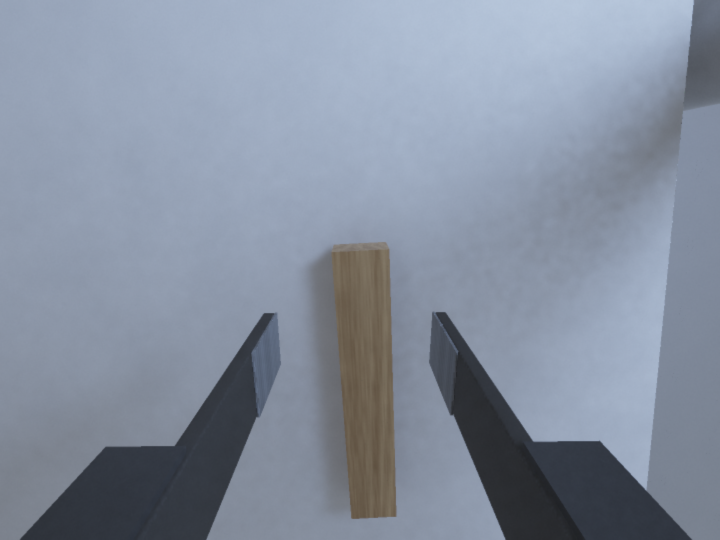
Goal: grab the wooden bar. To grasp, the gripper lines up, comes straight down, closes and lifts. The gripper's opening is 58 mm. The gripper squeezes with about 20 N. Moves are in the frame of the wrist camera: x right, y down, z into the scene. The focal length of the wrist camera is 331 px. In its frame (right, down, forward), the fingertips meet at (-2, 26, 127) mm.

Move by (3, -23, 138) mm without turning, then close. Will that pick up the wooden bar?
Yes

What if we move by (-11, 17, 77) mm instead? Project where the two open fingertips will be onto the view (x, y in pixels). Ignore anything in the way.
(291, 341) and (385, 340)

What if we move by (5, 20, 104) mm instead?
(322, 336) and (405, 335)
